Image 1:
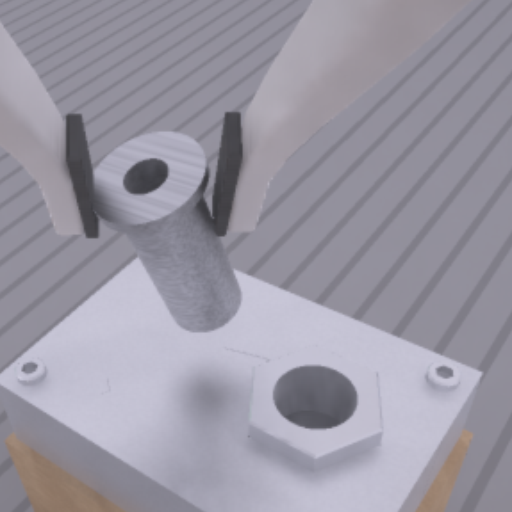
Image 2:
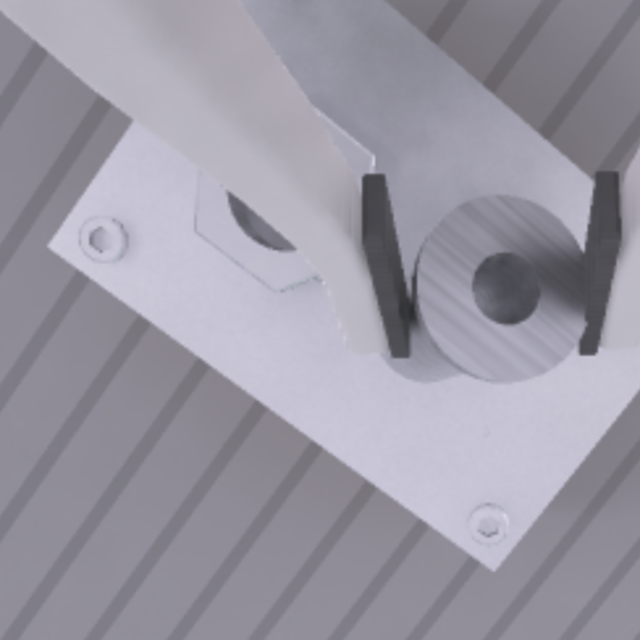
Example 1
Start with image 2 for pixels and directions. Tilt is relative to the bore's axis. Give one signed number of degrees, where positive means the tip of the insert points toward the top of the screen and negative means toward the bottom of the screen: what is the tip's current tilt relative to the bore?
-10.8
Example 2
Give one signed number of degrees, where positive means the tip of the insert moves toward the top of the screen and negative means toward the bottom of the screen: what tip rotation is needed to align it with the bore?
10.8
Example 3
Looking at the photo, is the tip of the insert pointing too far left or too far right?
It's pointing too far left.
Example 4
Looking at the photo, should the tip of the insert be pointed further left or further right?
It should be pointed further right.
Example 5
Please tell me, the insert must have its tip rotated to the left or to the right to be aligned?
To the right.
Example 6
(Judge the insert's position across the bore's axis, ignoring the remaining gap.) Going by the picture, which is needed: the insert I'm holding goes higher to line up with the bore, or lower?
higher
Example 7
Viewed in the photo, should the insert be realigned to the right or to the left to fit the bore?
Left
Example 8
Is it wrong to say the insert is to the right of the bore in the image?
No
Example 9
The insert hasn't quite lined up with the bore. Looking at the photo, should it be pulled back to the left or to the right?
It should be pulled back to the left.
